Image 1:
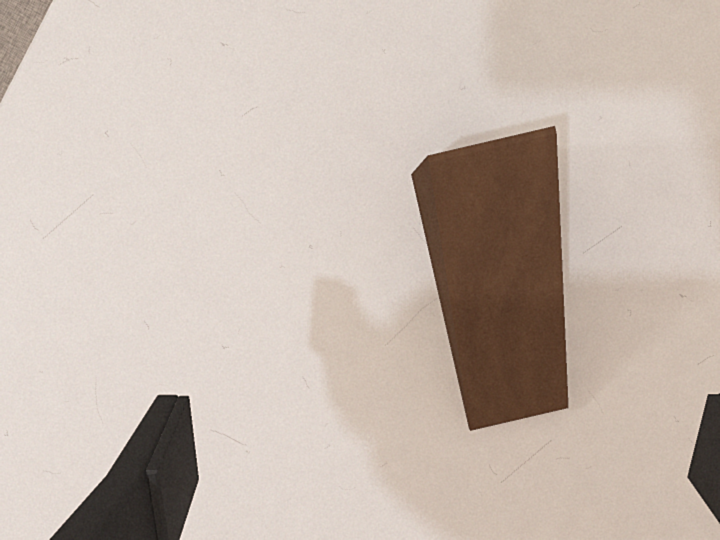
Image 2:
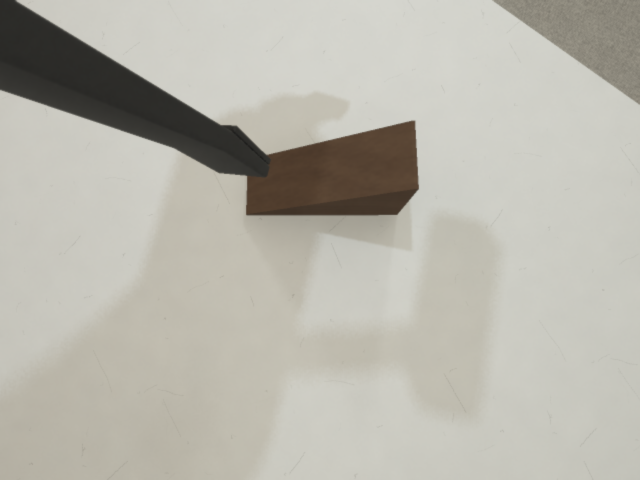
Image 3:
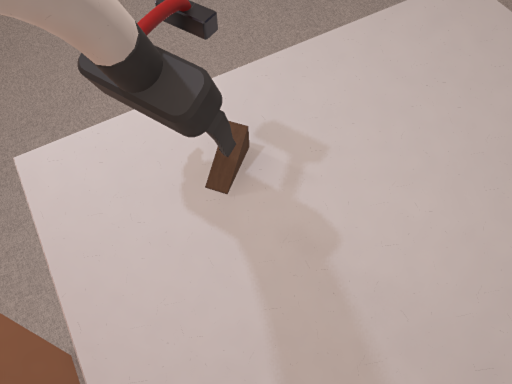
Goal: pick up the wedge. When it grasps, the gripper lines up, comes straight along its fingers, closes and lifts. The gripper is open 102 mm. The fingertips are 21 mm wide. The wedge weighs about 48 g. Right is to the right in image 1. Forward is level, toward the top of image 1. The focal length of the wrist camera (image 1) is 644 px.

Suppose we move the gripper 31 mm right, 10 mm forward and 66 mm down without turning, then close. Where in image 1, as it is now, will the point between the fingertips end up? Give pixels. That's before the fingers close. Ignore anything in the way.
(515, 339)

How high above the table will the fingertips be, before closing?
22 mm

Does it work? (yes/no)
no

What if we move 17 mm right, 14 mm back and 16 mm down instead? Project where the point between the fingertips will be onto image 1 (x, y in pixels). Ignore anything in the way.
(509, 472)

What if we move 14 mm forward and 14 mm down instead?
(438, 358)

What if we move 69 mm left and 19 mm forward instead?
(103, 346)
